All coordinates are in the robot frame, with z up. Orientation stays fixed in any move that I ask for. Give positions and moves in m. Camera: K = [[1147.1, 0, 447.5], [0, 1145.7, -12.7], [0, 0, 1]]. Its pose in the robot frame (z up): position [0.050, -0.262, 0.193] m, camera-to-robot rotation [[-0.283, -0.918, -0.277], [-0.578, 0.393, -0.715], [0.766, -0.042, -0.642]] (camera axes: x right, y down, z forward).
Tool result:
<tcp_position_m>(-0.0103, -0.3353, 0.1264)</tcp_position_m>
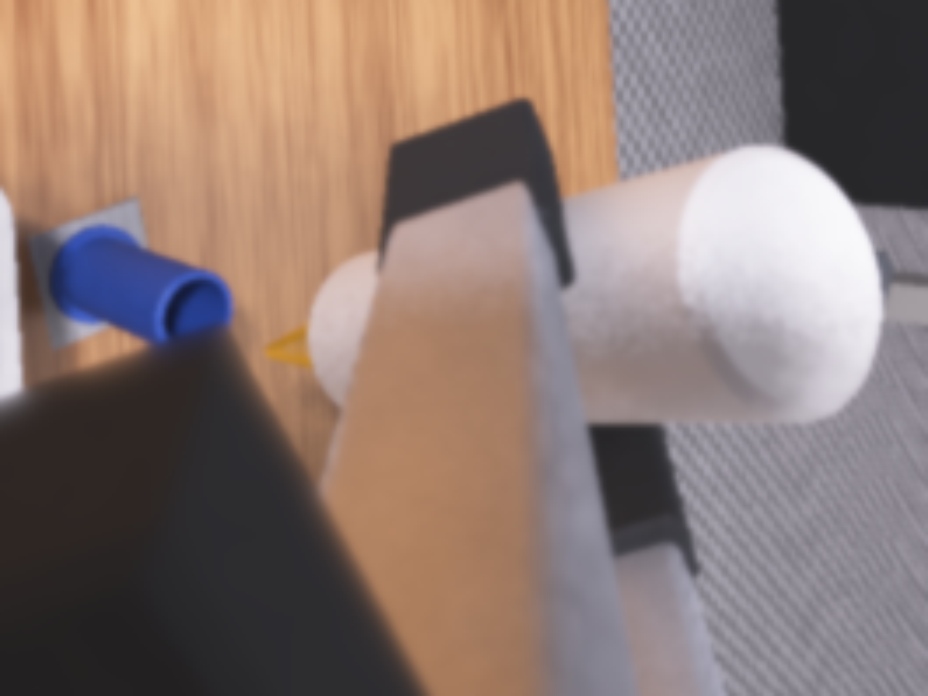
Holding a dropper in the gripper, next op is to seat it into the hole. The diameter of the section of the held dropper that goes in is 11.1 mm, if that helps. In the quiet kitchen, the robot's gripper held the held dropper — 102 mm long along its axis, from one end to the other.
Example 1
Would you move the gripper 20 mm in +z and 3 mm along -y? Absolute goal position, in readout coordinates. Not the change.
(-0.0103, -0.3383, 0.1464)
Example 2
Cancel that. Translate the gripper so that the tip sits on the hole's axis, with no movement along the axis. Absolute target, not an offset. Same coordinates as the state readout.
(-0.0120, -0.3374, 0.1268)
